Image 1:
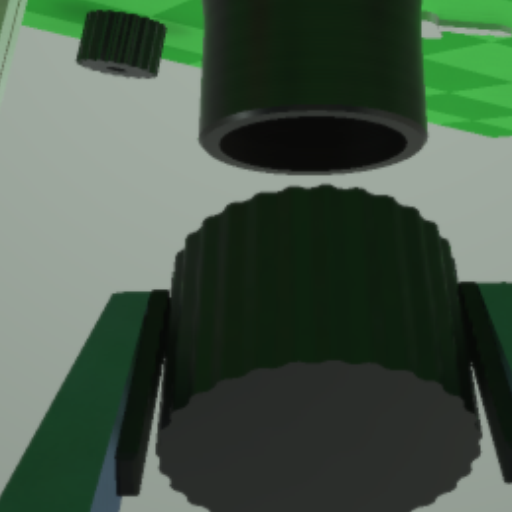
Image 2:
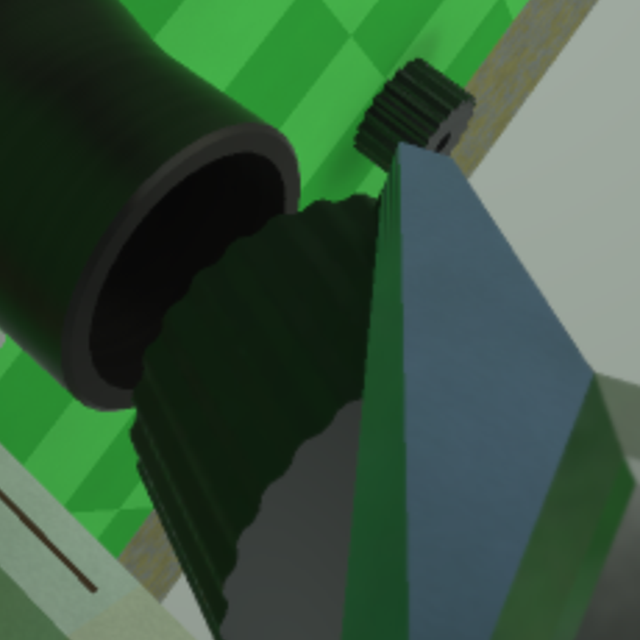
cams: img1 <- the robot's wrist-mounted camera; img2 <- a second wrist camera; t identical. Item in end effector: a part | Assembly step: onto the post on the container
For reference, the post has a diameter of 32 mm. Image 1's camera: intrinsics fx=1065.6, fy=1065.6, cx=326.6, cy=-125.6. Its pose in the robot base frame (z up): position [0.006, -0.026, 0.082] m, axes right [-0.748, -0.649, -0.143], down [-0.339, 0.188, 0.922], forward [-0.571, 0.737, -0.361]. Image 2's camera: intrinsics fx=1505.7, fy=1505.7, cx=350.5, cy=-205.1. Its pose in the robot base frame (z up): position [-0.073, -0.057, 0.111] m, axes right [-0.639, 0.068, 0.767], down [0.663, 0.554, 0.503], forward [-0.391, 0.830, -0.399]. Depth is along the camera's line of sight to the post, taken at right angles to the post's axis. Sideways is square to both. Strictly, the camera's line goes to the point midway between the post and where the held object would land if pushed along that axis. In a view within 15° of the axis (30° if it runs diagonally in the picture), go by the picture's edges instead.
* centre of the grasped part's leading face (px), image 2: (321, 371)
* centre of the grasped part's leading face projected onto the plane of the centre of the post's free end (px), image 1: (313, 146)
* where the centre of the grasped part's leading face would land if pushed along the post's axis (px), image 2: (194, 270)
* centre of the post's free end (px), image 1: (313, 145)
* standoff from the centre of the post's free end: 17 mm
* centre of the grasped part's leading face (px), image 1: (314, 278)
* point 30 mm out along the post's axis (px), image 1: (314, 383)
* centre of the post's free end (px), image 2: (193, 270)
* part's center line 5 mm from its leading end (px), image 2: (344, 405)
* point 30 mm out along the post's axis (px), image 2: (424, 454)

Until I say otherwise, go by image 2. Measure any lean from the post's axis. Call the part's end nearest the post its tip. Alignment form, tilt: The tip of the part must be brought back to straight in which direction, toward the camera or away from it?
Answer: The tip must be brought back 22° toward the camera.

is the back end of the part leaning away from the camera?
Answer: no

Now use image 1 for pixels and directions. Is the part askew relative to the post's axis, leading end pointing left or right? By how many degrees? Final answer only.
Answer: left, 1°

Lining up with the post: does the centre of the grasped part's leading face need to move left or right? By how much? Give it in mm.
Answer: 0 mm
